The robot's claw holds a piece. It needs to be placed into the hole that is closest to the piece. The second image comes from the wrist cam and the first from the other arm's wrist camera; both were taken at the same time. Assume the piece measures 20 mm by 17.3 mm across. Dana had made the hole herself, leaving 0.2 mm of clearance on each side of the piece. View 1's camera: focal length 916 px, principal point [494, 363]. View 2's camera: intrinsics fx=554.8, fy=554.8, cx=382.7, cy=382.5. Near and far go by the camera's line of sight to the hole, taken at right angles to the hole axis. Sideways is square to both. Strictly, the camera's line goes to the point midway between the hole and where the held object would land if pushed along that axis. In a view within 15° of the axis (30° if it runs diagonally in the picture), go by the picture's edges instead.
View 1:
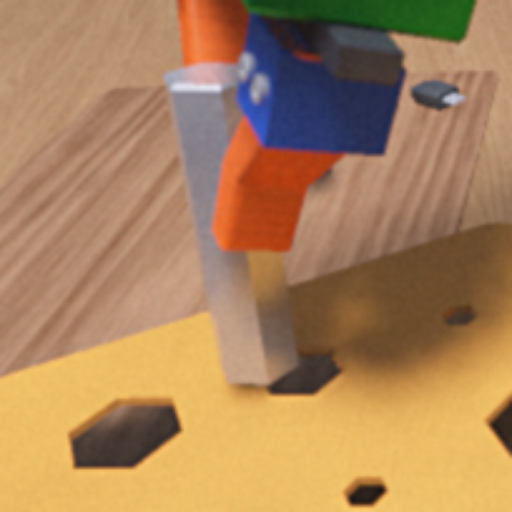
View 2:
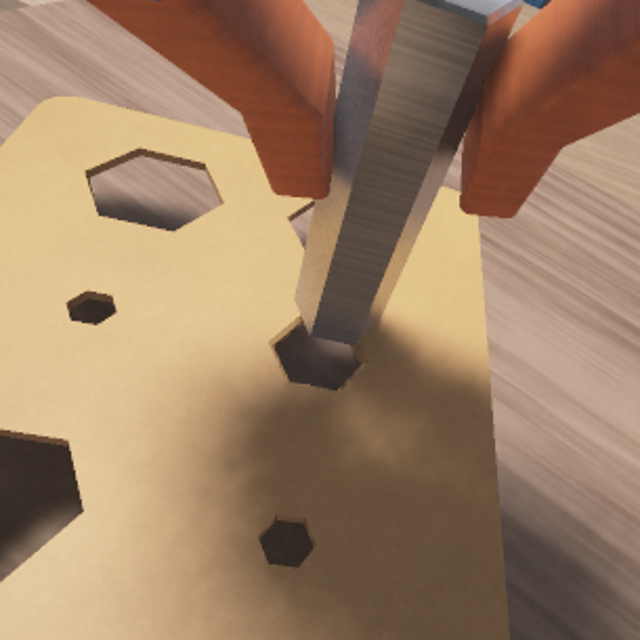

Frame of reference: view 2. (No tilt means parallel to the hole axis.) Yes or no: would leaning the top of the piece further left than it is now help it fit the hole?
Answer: yes

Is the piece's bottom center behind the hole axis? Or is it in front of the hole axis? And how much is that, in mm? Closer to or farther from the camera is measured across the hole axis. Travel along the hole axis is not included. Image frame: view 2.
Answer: 9.6 mm behind

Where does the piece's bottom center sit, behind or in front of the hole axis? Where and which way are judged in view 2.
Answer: behind

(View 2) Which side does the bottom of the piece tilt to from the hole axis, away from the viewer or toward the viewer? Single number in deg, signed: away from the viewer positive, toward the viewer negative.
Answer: 7

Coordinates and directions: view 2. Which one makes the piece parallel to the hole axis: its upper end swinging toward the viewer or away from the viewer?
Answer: away

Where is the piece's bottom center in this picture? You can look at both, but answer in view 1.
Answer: [258, 366]

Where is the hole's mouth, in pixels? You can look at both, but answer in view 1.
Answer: [301, 370]

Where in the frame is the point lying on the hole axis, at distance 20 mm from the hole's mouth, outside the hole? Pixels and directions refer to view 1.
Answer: [283, 303]

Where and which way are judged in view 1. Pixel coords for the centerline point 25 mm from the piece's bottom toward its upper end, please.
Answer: [243, 274]

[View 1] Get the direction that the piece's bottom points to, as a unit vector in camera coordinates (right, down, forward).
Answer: [0.00, 0.84, 0.54]

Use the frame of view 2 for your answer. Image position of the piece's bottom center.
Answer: [337, 311]

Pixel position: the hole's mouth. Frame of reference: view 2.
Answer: [319, 351]

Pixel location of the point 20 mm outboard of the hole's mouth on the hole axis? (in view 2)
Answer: [333, 287]

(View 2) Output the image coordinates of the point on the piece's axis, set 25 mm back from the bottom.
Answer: [362, 234]

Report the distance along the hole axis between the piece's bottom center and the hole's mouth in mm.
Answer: 3.8 mm

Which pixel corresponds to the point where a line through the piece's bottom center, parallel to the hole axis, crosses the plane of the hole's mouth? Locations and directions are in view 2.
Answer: [334, 322]

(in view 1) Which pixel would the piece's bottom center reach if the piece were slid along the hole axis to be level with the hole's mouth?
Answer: [262, 378]

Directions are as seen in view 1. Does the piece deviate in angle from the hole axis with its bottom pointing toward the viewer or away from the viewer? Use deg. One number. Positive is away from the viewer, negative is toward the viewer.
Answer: -3
